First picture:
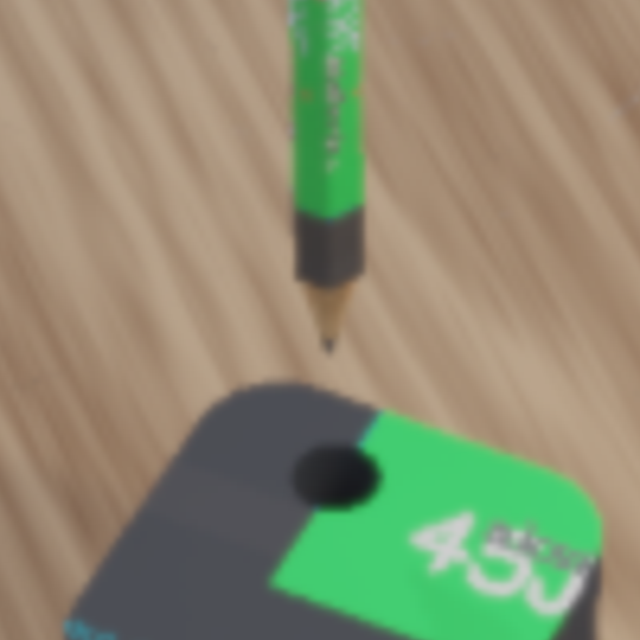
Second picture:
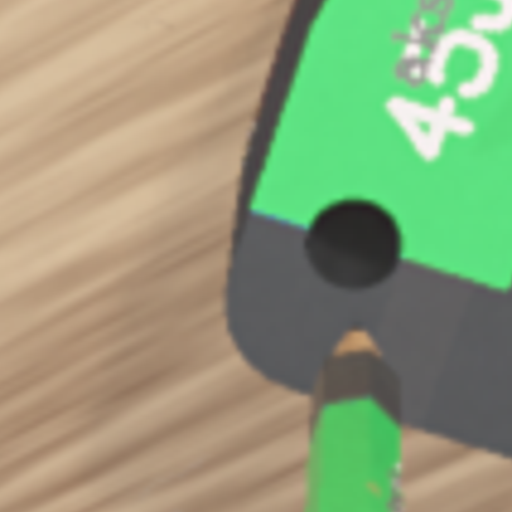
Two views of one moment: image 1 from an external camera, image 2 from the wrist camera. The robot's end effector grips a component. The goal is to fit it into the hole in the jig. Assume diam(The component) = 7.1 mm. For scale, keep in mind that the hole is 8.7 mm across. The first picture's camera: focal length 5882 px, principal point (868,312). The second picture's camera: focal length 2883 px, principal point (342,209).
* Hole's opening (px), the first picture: (337,477)
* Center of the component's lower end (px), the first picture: (329,352)
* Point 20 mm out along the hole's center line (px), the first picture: (335,335)
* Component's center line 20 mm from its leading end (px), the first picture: (327,203)
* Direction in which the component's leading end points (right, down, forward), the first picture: [-0.06, 0.68, 0.74]
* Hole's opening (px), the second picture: (354,243)
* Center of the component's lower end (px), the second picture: (356,328)
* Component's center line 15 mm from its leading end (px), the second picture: (355,403)
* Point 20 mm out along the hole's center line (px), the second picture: (352,331)
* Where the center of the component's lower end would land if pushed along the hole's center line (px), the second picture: (357,249)
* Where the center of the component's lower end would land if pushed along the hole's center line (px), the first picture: (330,479)

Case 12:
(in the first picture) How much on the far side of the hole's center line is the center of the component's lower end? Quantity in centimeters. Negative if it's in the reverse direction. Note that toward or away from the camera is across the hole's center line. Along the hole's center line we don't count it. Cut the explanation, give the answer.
-0.02
